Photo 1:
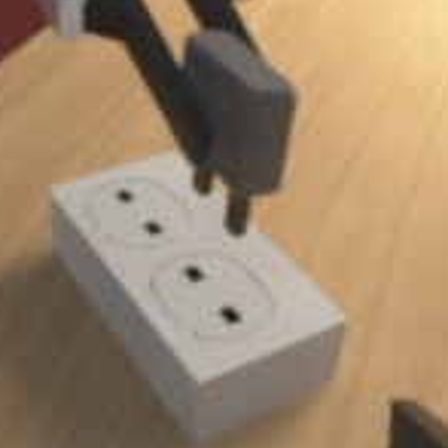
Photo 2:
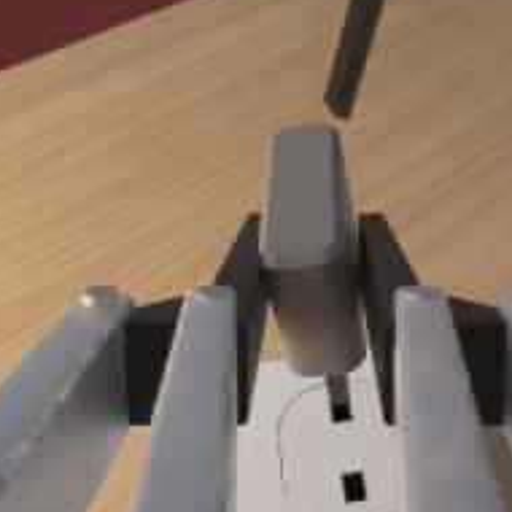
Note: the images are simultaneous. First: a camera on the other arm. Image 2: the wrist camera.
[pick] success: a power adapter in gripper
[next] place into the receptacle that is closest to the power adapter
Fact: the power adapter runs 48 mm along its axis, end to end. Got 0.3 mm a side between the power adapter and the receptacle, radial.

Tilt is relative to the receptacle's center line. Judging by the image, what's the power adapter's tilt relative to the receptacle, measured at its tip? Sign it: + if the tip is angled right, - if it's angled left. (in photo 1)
-4°
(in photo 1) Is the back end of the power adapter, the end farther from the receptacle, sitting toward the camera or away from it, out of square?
Away from it
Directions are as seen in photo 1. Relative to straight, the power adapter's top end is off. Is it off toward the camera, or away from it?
away
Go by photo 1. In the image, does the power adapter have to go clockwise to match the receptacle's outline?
No.
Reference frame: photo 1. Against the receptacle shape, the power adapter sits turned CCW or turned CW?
CW
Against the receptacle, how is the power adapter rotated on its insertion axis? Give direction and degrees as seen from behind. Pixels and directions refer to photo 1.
Clockwise 7°
